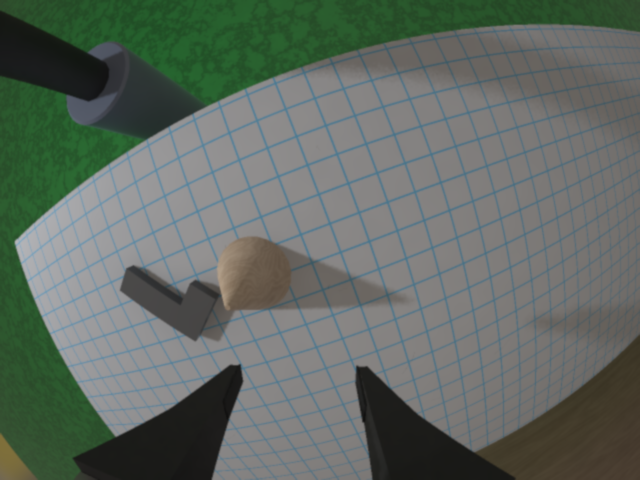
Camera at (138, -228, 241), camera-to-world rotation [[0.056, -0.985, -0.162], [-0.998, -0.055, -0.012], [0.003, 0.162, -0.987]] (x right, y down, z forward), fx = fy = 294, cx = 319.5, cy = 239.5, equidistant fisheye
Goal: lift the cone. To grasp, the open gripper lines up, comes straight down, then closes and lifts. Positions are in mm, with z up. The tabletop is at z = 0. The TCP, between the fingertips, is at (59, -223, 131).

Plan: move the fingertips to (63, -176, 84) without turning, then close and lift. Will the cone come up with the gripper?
No.

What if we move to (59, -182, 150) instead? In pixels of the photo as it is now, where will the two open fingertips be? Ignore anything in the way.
(145, 381) and (257, 395)

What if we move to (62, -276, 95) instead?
(351, 338) and (437, 332)

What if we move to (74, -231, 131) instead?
(258, 347) and (377, 346)

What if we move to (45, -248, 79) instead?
(302, 347) and (383, 344)
